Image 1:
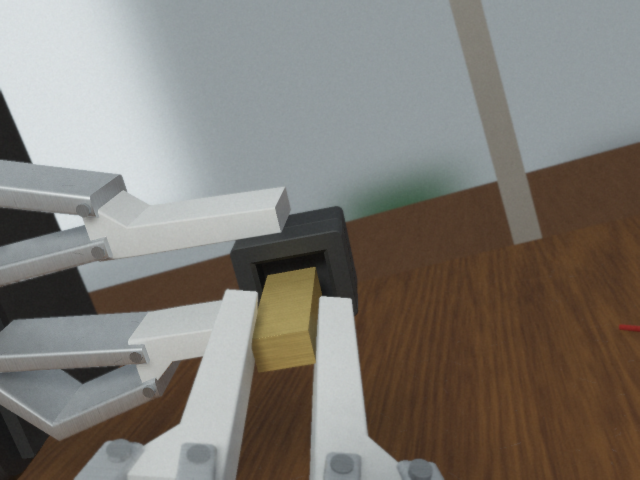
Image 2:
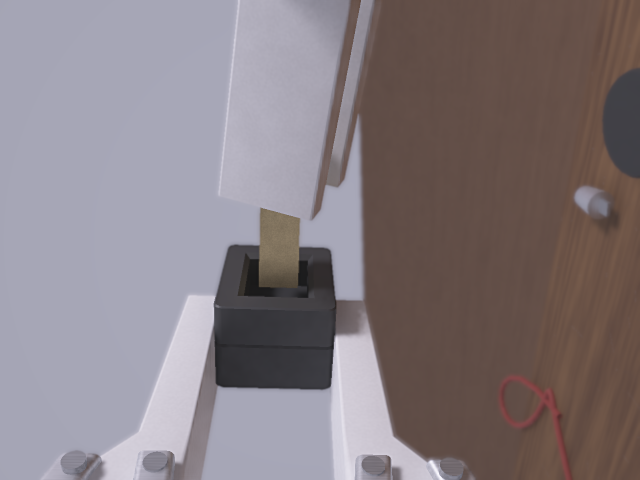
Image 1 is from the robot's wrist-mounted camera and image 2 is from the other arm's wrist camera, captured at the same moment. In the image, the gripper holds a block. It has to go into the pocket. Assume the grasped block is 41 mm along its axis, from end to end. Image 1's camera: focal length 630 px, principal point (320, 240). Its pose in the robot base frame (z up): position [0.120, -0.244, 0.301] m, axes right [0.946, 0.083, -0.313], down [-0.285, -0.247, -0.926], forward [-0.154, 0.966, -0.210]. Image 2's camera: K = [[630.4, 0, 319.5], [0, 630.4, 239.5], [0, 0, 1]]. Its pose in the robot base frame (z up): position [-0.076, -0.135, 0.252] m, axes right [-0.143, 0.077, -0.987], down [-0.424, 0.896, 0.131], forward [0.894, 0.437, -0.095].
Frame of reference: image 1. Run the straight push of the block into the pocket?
Yes. It's lined up and straight, so guide it straight in.
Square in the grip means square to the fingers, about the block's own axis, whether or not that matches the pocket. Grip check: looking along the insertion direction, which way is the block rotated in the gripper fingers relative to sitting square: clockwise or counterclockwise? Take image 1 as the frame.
Counterclockwise
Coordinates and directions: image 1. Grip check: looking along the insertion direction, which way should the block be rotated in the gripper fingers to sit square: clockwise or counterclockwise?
Clockwise
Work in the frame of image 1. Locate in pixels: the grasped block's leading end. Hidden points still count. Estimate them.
(295, 285)
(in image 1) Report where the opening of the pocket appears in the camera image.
(294, 283)
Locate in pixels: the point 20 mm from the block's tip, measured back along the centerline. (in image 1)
(289, 314)
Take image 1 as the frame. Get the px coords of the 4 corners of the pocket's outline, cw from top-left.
(254, 266), (323, 253), (334, 300), (267, 312)
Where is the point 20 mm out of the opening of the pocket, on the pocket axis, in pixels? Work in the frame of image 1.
(289, 312)
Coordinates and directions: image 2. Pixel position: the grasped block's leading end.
(279, 273)
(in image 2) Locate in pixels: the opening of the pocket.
(277, 273)
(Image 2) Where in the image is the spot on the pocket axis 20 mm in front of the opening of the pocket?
(279, 206)
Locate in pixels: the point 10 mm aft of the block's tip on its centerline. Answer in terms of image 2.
(280, 240)
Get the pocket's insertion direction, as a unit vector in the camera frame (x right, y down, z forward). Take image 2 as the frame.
[-0.05, 0.91, 0.42]
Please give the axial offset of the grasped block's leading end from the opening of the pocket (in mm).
0.2
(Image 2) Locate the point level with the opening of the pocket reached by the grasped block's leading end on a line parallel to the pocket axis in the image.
(279, 273)
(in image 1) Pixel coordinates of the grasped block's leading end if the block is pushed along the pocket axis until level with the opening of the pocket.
(295, 284)
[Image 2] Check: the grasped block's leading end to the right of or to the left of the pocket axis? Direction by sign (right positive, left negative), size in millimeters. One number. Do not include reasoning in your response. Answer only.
0.4
